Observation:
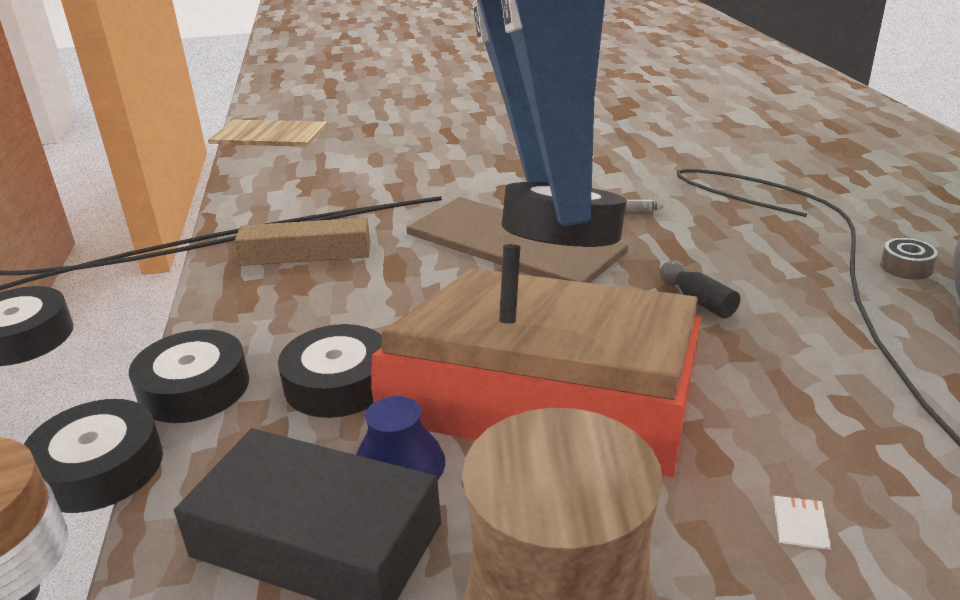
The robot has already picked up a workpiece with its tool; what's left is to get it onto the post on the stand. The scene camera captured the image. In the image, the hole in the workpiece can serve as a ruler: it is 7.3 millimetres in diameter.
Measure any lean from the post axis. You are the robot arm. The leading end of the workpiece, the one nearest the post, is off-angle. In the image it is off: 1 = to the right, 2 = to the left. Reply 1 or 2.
2
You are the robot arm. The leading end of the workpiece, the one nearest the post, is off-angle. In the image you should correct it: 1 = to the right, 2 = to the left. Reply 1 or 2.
1
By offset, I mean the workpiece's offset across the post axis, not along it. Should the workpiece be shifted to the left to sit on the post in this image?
Yes
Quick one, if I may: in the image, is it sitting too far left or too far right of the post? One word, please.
right
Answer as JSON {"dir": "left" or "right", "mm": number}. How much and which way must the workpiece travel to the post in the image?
{"dir": "left", "mm": 19.2}
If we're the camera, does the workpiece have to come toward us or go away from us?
away from us
